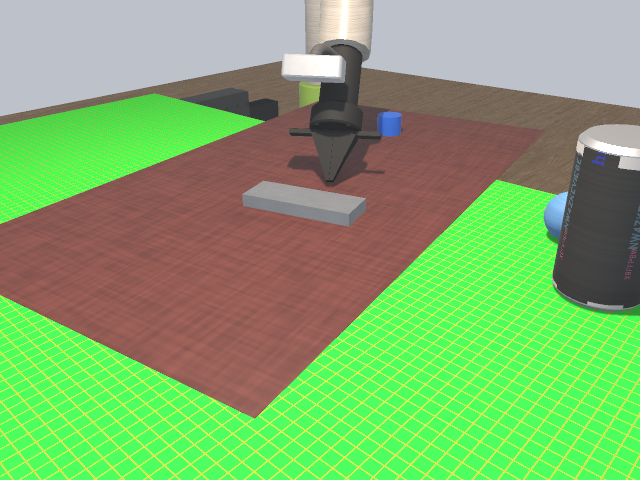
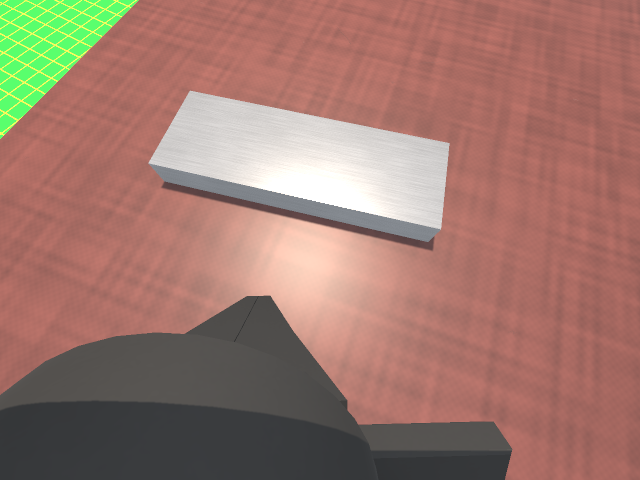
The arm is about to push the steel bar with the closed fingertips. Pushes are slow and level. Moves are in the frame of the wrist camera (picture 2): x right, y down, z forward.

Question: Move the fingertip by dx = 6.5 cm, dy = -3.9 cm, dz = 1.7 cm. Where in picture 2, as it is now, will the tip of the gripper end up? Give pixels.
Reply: [423, 200]

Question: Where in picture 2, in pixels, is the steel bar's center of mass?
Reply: [303, 162]

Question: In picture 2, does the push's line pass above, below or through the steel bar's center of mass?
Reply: Below it

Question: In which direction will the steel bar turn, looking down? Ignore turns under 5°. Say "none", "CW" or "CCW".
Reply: CCW

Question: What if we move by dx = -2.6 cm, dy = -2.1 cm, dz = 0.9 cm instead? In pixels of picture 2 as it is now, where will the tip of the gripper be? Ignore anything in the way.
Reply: [199, 244]

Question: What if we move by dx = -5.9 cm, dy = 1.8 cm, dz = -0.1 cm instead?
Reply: [95, 354]

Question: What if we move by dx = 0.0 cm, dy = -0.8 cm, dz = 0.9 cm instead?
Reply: [264, 278]

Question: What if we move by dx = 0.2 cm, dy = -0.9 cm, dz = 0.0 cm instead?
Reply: [263, 276]

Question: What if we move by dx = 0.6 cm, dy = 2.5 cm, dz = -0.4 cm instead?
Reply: [273, 377]
